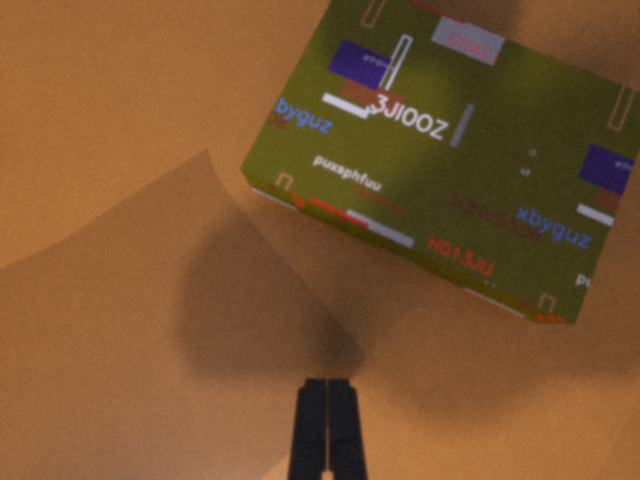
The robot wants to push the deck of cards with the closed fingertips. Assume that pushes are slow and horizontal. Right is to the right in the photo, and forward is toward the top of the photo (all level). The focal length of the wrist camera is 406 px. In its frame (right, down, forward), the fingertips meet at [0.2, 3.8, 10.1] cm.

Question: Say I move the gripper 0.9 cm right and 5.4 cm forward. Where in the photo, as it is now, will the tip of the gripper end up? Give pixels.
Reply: [360, 184]

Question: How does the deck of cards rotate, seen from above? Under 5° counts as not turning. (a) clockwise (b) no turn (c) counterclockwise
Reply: a

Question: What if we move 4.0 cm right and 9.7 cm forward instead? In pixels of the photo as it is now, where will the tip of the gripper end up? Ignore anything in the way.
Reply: [463, 42]

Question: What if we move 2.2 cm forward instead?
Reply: [326, 304]
